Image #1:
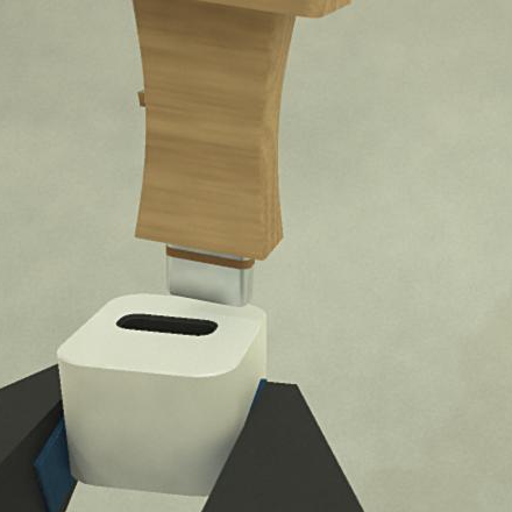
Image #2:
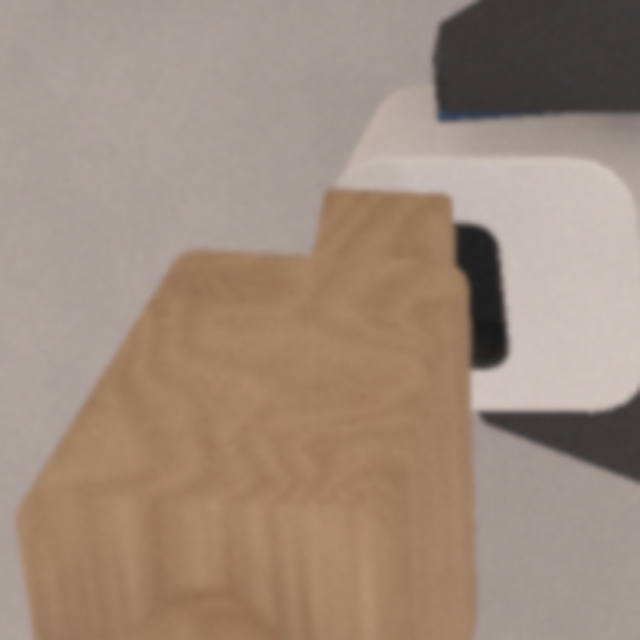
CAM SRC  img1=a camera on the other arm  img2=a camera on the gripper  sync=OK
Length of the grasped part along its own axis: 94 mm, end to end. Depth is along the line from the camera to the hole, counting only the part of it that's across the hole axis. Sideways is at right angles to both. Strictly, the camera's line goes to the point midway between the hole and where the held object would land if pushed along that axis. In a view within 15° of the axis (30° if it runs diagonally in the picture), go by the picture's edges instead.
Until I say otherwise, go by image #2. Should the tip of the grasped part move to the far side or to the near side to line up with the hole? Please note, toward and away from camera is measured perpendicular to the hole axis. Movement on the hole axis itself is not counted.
Far side
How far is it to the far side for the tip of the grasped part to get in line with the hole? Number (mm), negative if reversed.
2.1
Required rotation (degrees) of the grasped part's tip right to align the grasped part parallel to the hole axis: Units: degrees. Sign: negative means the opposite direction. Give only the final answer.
1
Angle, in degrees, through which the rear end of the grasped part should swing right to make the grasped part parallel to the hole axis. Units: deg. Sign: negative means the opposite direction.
-1
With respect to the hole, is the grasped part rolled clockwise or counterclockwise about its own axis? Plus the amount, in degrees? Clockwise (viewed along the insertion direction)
Clockwise, 4°
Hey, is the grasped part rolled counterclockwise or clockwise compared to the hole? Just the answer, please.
Clockwise
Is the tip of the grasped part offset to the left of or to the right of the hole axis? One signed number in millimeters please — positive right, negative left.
-5.5
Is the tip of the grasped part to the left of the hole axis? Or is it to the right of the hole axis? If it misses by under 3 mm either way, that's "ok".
Left
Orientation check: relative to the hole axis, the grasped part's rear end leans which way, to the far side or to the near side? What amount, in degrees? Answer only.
Near side, 5°
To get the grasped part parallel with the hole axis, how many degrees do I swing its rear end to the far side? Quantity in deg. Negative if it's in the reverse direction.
5
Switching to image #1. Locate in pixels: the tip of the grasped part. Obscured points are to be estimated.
(209, 295)
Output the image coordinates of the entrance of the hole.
(167, 324)
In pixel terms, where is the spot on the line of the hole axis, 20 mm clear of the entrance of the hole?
(159, 161)
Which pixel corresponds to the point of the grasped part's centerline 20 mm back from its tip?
(213, 136)
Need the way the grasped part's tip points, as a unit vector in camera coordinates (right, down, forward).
[-0.12, 0.85, 0.51]
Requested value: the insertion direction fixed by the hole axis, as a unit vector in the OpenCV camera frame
[-0.07, 0.89, 0.46]
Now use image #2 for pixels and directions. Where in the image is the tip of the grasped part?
(407, 260)
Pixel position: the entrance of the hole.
(470, 297)
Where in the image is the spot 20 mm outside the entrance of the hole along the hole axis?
(423, 416)
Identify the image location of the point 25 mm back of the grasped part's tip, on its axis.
(356, 389)
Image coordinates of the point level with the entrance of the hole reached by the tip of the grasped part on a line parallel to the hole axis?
(414, 245)
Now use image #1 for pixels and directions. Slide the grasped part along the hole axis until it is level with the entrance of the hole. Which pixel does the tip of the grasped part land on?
(210, 316)
